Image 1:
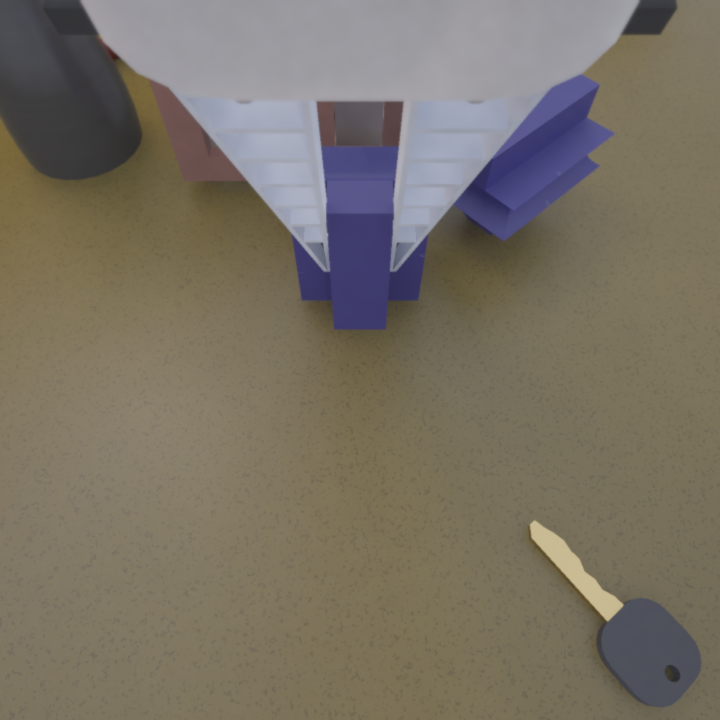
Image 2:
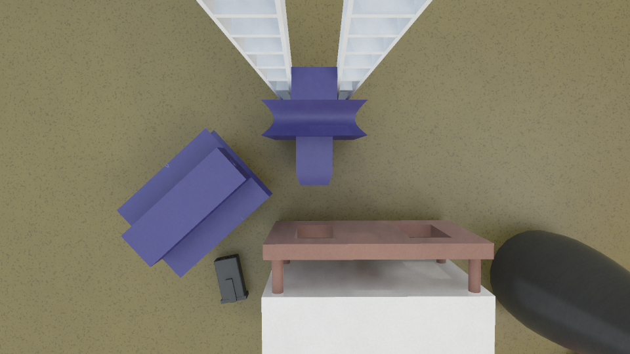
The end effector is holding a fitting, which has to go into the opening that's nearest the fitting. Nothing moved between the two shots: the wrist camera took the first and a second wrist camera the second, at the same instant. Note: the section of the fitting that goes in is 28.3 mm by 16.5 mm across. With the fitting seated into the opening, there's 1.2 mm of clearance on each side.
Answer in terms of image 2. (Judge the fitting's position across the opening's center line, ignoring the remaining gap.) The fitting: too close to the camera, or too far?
Too far
